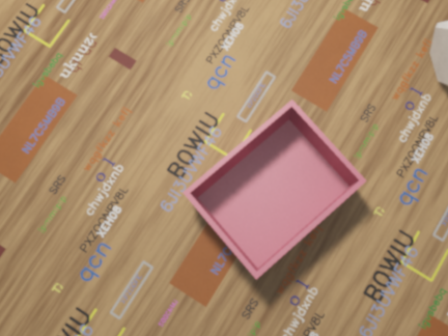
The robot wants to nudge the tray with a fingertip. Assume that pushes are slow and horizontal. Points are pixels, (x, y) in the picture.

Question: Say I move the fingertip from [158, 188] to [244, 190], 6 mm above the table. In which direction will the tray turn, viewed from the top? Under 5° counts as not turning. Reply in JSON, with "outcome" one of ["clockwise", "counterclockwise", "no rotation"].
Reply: {"outcome": "counterclockwise"}
